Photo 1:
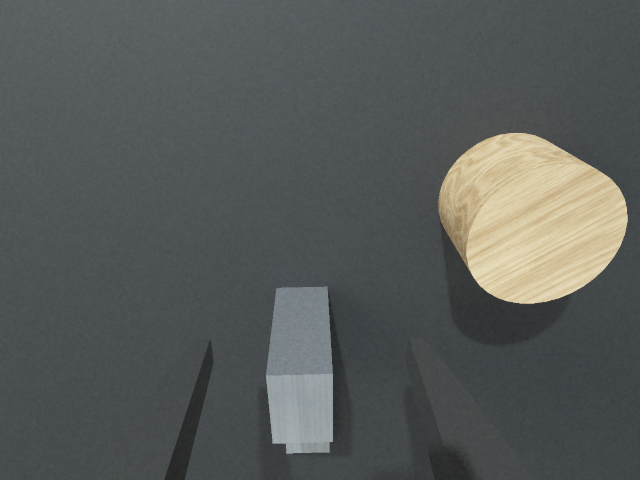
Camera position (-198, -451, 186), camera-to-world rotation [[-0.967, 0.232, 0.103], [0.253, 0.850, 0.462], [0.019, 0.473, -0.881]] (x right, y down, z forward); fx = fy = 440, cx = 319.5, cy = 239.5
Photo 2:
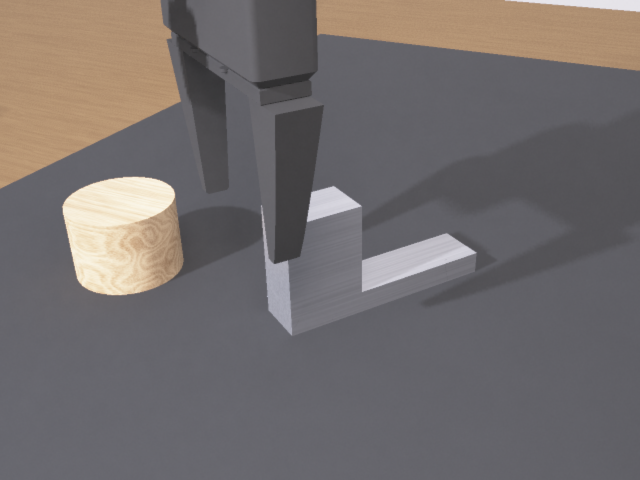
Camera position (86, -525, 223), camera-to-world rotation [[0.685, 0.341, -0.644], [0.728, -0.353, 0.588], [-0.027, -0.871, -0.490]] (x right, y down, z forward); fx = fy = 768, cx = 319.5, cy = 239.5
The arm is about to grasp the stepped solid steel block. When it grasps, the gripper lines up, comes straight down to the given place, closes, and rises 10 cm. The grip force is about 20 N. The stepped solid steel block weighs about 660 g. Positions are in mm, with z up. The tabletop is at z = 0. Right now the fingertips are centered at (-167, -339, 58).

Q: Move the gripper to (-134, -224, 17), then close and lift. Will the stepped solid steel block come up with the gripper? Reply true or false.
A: false

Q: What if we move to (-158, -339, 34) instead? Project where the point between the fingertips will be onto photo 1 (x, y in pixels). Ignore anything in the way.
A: (289, 314)

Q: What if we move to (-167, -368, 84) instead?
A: (284, 337)

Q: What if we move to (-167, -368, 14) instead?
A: (292, 232)

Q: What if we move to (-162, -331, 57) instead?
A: (302, 364)

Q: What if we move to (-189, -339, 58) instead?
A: (366, 337)

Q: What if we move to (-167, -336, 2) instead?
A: (311, 275)

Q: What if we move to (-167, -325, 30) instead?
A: (318, 328)
